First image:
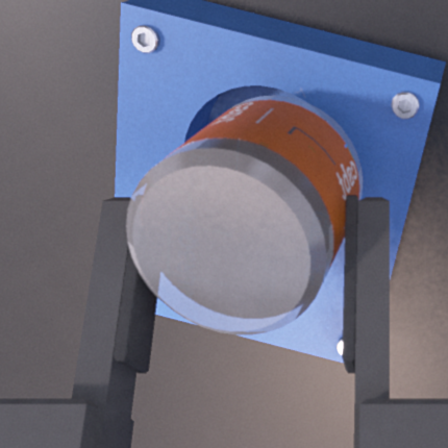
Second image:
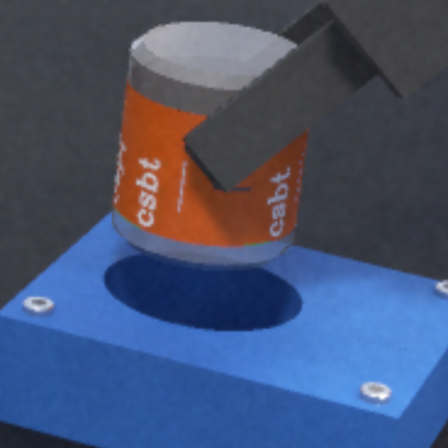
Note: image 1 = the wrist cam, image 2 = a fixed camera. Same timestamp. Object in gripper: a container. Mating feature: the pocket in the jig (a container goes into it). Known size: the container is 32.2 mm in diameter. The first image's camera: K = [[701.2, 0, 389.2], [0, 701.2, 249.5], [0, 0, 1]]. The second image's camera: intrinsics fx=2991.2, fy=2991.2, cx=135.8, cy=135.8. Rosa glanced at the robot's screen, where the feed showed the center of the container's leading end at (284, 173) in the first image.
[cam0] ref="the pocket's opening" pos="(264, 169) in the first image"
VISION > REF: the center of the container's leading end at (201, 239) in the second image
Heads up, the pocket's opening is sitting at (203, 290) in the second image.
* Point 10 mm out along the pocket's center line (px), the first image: (249, 187)
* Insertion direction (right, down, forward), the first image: [0.13, -0.46, 0.88]
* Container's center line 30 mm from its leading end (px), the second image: (221, 78)
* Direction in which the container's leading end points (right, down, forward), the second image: [-0.11, 0.93, 0.34]
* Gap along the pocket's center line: 6.9 mm
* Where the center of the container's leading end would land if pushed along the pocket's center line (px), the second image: (195, 275)
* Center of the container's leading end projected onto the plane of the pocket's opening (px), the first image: (293, 161)
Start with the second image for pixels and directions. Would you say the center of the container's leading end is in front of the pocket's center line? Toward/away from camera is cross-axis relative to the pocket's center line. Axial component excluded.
No
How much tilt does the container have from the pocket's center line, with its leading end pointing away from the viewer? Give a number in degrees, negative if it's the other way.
1
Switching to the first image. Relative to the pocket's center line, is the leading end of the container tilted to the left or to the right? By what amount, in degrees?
Right, 1°
